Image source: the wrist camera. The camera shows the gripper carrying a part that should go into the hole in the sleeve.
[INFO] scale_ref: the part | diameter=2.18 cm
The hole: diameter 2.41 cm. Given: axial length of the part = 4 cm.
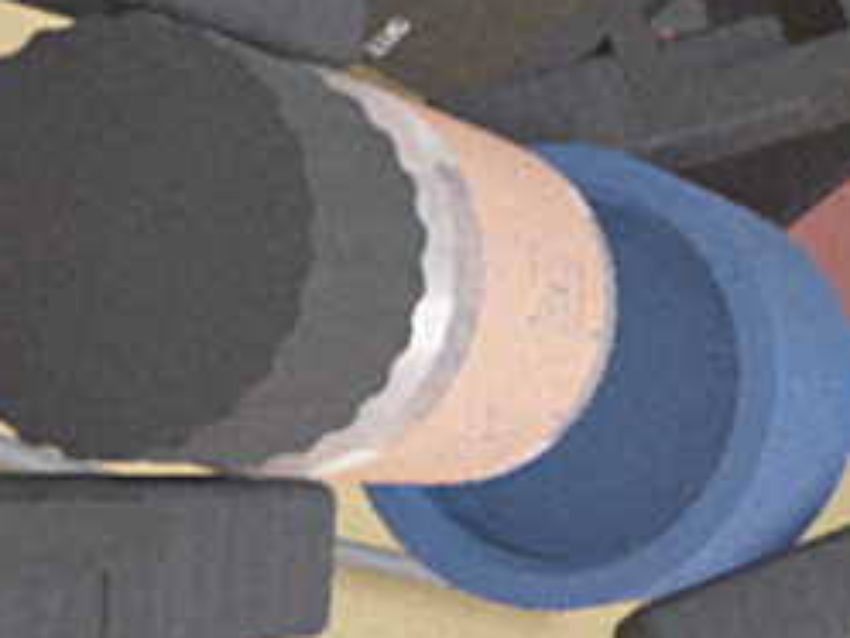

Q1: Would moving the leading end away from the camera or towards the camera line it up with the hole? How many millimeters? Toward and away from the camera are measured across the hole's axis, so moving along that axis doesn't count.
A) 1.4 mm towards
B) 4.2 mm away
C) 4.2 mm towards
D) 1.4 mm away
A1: C
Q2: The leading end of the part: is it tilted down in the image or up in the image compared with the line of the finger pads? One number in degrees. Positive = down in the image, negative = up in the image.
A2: 0.7
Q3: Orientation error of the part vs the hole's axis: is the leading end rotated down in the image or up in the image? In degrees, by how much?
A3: 0.0°
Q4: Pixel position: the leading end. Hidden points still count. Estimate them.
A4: [463, 310]
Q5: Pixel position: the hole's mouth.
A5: [550, 376]
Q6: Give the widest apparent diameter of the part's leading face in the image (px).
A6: 280 px
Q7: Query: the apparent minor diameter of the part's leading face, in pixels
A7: 258 px
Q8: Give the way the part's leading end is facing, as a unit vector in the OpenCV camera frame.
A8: [0.24, 0.04, 0.97]
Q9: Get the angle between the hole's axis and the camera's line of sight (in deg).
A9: 21.3°
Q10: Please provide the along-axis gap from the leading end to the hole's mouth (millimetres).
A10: 6.0 mm
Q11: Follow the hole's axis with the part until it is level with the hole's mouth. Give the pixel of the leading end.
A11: [500, 318]
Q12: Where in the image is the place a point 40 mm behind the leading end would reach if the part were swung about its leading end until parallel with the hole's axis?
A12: [111, 236]
